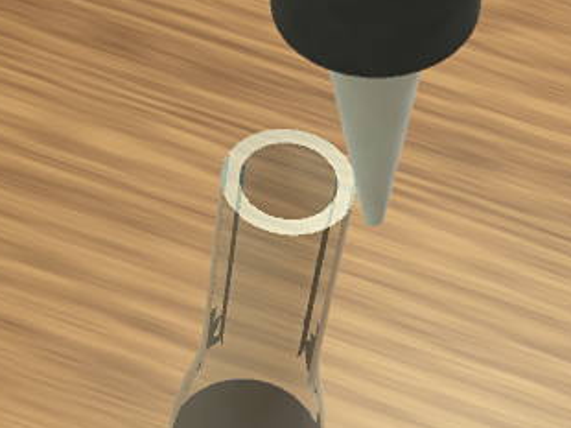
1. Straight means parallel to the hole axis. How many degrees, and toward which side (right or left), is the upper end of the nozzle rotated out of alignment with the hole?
8° to the left

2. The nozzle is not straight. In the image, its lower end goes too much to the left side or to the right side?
right

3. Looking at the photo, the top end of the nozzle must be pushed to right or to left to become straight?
right

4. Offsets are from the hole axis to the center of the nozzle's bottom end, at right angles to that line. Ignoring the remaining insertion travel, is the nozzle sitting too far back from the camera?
No.

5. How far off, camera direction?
9.6 mm too close to the camera.

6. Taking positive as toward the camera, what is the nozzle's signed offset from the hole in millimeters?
+9.6 mm

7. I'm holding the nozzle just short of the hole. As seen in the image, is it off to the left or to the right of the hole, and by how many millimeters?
To the right, 10.2 mm

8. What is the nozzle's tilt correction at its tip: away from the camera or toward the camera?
The tip needs 3° toward the camera.
